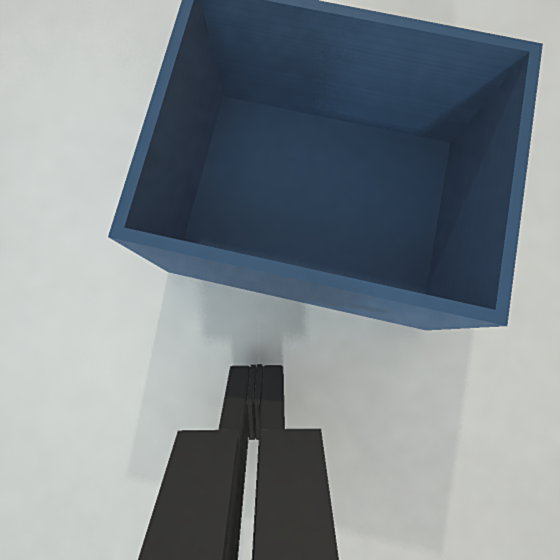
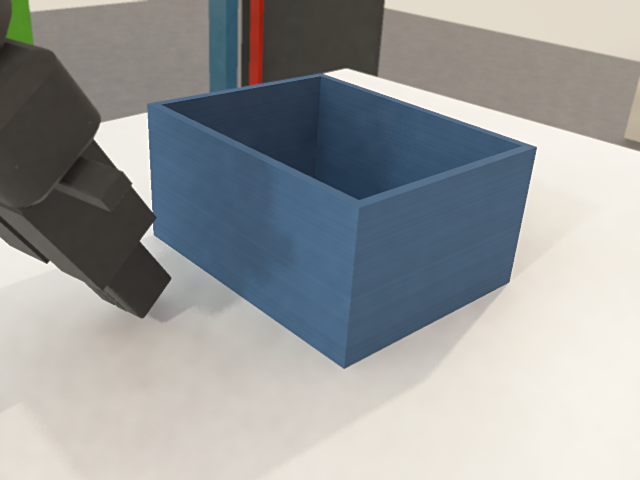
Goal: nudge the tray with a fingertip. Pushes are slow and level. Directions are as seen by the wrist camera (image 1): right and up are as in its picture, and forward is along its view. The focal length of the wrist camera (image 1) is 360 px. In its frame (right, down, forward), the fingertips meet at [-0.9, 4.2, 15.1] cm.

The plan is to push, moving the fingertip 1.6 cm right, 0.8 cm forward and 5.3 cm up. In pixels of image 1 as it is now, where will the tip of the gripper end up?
[294, 255]

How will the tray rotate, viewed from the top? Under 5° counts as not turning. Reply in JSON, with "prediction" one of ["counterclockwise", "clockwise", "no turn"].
{"prediction": "no turn"}
